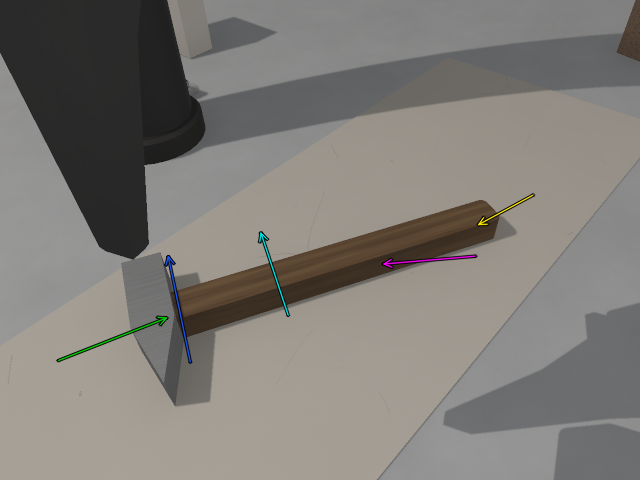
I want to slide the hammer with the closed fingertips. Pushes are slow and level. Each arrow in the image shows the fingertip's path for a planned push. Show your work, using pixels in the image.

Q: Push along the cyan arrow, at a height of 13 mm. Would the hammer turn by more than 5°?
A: Center of mass: (181, 307)
Path: (288, 315) to (261, 233)
Looking along the push, its line passes 57 mm right of the center of mass.
Pushing on the right turns it counterclockwise.
Answer: Yes.
